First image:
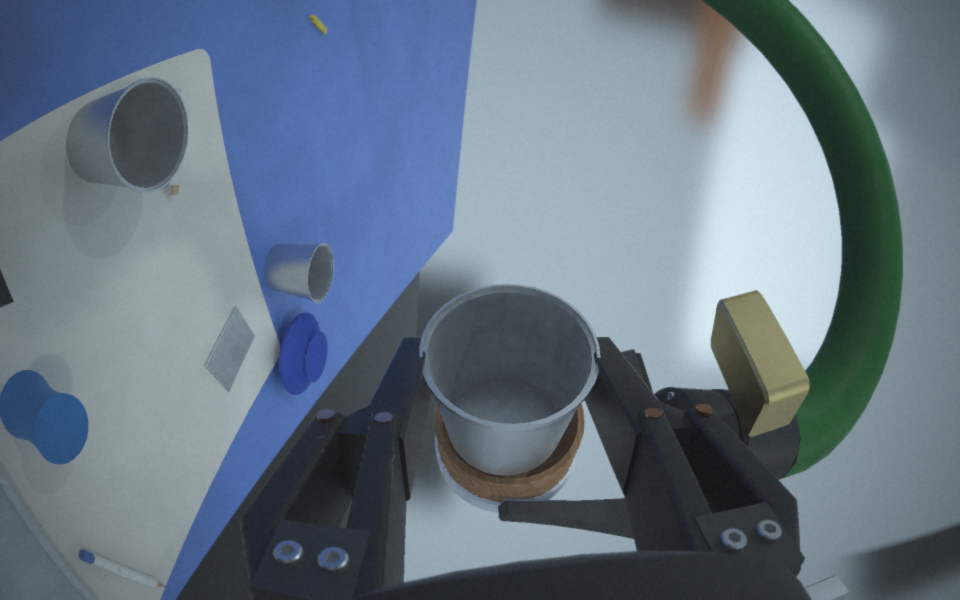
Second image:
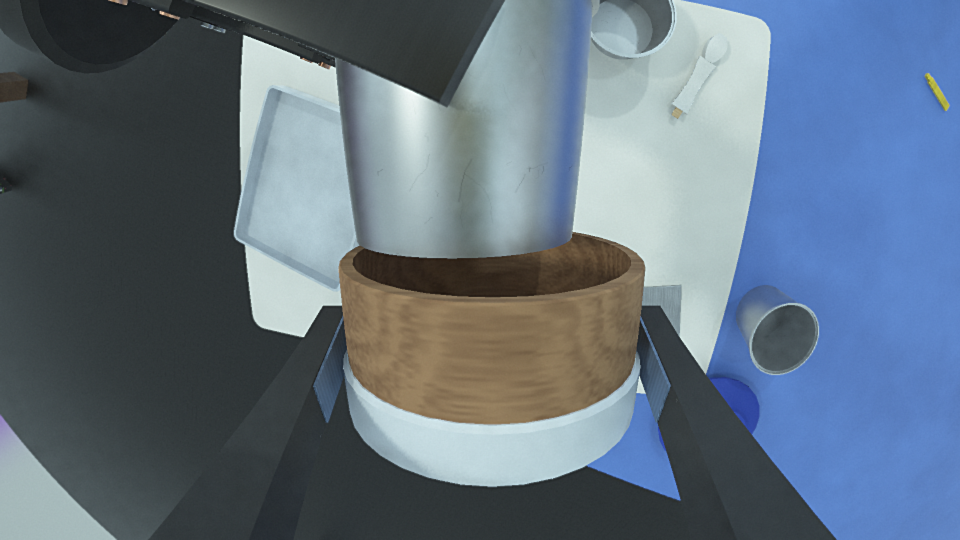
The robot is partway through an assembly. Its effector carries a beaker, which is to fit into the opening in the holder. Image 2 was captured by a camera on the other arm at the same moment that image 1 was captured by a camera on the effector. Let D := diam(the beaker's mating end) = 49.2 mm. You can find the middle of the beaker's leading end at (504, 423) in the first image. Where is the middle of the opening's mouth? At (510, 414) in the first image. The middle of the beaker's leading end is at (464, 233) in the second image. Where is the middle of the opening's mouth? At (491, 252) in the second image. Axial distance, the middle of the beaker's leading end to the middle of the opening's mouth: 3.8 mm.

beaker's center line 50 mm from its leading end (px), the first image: (509, 353)
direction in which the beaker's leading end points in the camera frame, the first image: [0.01, 0.70, 0.71]
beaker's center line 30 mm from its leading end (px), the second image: (462, 101)
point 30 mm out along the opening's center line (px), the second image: (492, 117)
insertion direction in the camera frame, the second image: [0.00, 0.96, 0.29]
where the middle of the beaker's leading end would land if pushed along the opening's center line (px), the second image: (464, 249)
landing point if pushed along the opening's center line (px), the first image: (504, 427)
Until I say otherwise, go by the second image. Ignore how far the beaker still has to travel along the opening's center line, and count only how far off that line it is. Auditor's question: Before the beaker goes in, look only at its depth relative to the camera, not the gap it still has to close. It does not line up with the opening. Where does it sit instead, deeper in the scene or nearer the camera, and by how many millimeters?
Deeper in the scene, 3.1 mm
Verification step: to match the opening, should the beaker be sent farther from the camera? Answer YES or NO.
NO
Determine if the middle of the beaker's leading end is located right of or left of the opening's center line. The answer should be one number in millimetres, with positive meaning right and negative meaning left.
-6.3
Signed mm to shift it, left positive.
-6.3 mm
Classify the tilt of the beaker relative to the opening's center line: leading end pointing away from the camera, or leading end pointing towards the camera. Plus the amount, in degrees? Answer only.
towards, 0.7°
